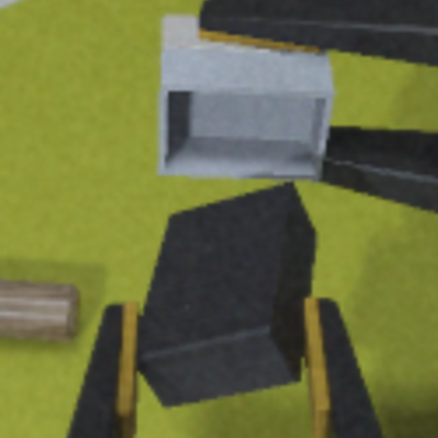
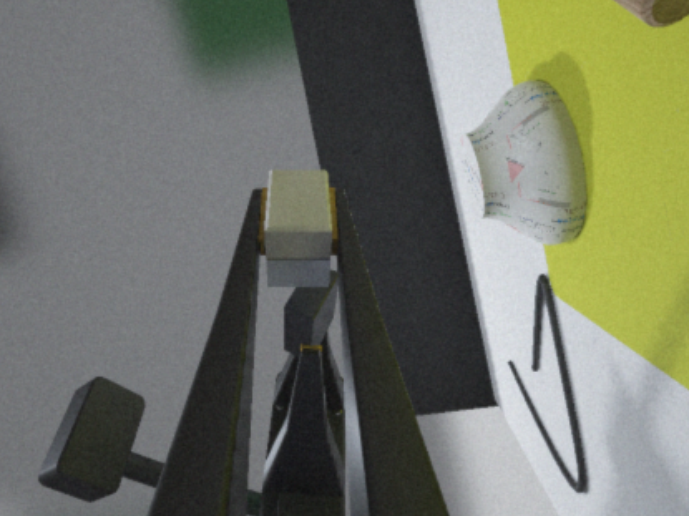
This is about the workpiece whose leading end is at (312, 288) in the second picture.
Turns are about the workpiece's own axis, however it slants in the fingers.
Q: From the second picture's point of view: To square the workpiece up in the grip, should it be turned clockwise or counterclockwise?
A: Counterclockwise
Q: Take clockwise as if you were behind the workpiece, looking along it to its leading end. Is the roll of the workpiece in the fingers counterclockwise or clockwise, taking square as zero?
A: Counterclockwise
